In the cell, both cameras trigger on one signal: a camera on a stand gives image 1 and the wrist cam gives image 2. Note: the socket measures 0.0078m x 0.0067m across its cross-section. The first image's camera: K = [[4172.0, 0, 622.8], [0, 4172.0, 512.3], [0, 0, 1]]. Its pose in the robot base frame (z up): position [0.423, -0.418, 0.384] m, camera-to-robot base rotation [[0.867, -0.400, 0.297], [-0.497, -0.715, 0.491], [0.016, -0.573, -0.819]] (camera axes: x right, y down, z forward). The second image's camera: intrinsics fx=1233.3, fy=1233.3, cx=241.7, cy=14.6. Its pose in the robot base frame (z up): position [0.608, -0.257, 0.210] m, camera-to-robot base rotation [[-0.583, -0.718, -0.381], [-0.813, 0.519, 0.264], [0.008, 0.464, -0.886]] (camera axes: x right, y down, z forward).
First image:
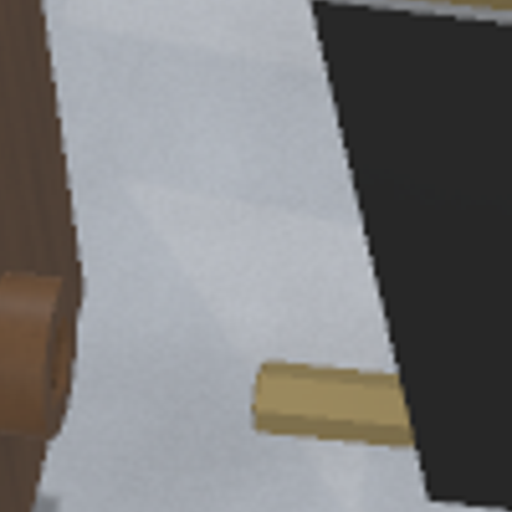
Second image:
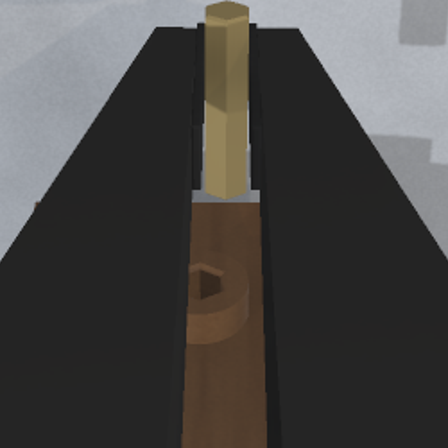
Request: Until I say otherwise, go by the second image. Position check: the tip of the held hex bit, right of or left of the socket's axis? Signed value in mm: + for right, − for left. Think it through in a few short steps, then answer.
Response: Leading end at (225, 188), socket at (199, 281)
Gap along the axis ≈ 20.7 mm
Pushed straight in, it lands at (224, 292)
Its miss has a component of 25.4 px right
Scale that way ≈ 6.13 px/mm
Offset = 25.4 / 6.13 = 4.1 mm
=> 4.1
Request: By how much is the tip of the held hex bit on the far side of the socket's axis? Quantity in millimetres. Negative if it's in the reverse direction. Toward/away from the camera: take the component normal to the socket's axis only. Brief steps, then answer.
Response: The second image: leading end at (225, 188), socket at (199, 281)
The first image: leading end at (257, 395), socket at (60, 359)
Let g be the gap along the axis, d the offset away from the second image's camera, and s the offset to the right in the second image
s ≈ 4.1 mm
In the second image it looks 14.0 mm out along the axis: 0.77 g + 0.64 d - 0.01 s = 14.0
In the first image it looks 19.4 mm out along the axis: 0.98 g + 0.15 d - 0.11 s = 19.4
Solving: g = 20.7 mm, d = -3.0 mm
=> -3.0
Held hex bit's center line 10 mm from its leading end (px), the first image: (357, 406)
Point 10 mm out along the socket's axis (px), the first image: (159, 368)
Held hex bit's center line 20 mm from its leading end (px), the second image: (226, 75)
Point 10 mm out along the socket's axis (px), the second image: (199, 232)
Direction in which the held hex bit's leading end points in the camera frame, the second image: [-0.01, 0.89, 0.46]
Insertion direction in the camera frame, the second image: [-0.01, 0.89, 0.46]
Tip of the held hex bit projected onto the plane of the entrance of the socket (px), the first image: (49, 375)
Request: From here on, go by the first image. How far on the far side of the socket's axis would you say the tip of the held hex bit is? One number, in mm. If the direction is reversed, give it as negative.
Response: -4.8
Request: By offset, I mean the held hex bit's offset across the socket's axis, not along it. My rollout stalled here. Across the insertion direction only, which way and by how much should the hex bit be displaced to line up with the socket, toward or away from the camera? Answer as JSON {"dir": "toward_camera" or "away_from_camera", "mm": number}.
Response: {"dir": "away_from_camera", "mm": 4.8}
